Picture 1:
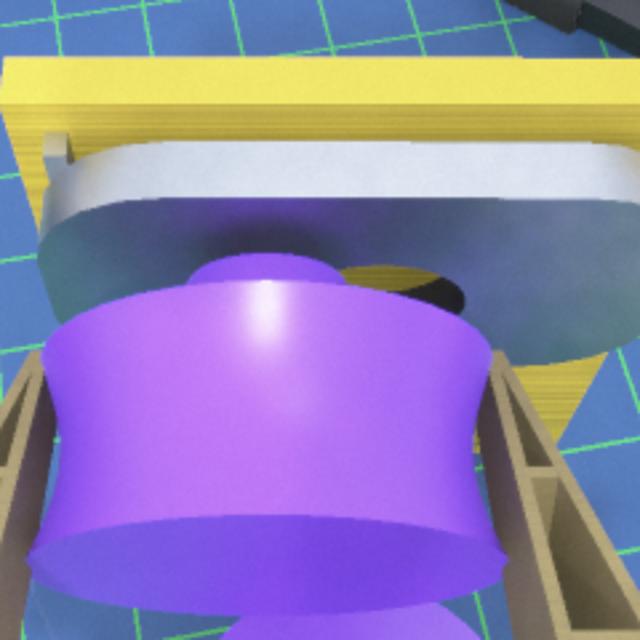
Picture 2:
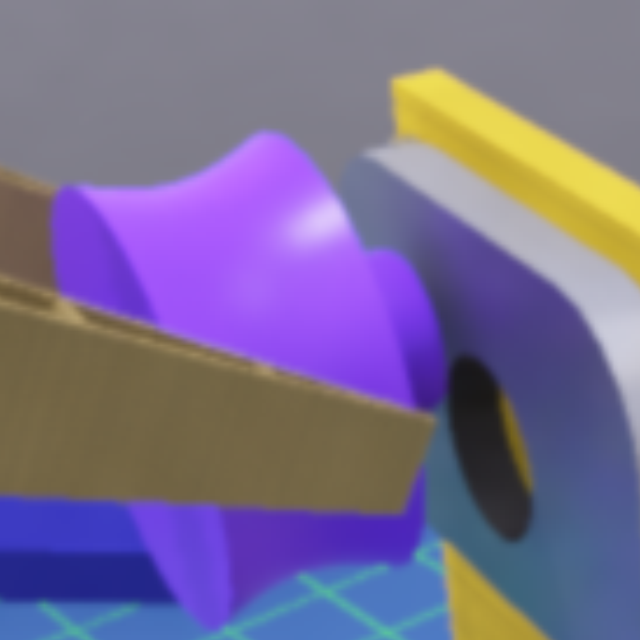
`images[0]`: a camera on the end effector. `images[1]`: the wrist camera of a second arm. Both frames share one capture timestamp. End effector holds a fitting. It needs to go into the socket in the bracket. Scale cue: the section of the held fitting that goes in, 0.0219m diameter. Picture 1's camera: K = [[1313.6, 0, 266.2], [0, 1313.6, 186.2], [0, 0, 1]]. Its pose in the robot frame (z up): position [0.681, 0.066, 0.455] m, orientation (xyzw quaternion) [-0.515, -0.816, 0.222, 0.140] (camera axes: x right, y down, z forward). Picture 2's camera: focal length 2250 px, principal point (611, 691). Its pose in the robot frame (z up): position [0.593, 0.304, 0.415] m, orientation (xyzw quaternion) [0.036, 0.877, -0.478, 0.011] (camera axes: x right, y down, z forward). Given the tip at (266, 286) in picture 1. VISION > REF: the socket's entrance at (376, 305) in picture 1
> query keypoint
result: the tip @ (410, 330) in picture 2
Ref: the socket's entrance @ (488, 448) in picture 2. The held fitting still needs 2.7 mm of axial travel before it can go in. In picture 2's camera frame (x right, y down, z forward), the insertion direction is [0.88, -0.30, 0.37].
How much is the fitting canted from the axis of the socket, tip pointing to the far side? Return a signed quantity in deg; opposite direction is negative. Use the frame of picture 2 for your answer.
-1.1
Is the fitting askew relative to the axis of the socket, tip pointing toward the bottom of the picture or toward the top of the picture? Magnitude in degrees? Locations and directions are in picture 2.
Up, 2.4°
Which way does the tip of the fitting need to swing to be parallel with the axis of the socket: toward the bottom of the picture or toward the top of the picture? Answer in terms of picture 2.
Down
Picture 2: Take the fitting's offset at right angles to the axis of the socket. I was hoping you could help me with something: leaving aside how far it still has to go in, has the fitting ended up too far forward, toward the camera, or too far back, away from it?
back
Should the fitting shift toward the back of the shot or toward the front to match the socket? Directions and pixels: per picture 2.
Toward the front
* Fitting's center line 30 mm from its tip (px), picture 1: (266, 513)
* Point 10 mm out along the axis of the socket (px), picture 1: (379, 372)
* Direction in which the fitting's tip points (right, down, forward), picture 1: [0.00, -0.88, 0.47]
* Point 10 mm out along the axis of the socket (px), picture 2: (416, 469)
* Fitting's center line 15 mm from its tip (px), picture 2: (303, 363)
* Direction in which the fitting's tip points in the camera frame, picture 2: [0.87, -0.34, 0.35]
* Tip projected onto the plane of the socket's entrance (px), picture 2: (429, 325)
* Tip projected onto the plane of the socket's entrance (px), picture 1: (266, 268)
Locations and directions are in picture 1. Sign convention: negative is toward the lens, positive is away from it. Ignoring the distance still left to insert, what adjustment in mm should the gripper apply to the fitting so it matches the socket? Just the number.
12.2
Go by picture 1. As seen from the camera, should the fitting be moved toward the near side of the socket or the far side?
far
